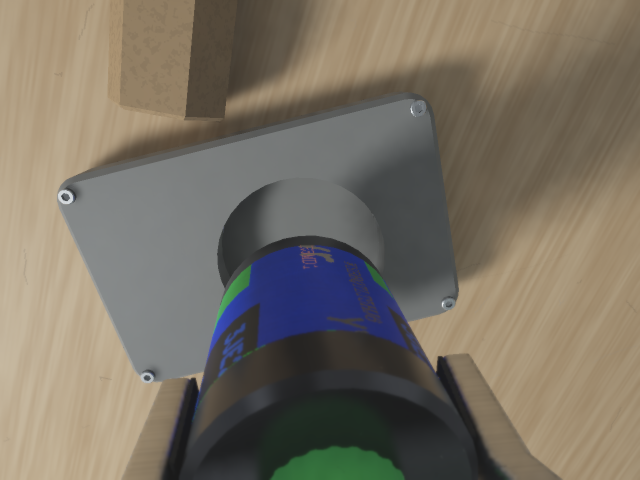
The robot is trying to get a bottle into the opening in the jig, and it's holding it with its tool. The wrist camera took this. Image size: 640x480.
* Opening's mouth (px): (302, 260)
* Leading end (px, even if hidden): (305, 312)
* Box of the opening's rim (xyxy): [217, 178, 384, 332]
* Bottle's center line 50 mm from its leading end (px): (322, 428)
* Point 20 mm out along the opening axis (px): (304, 284)
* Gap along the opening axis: 22.7 mm
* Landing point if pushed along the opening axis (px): (303, 282)
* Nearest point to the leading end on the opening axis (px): (304, 288)

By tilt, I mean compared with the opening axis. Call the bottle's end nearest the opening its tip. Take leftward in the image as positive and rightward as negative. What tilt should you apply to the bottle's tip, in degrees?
-1.8°

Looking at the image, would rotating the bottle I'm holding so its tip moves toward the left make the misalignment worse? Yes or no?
Yes

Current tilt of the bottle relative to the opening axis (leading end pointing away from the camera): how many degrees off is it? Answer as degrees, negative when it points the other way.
0.0

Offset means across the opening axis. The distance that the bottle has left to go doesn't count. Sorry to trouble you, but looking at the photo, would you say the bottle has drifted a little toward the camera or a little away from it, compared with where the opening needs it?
away

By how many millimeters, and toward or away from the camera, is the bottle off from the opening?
8.6 mm away from the camera.
